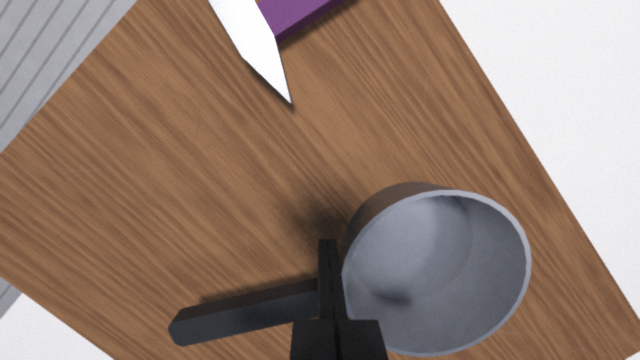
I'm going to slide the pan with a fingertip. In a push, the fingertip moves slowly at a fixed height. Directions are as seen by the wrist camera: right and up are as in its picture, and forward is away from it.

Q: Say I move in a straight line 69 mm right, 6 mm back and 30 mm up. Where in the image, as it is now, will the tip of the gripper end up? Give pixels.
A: (432, 209)

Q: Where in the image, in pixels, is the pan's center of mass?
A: (405, 259)

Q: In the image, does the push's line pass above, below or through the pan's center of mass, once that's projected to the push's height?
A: Above it

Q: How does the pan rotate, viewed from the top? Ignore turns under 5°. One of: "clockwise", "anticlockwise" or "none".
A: clockwise
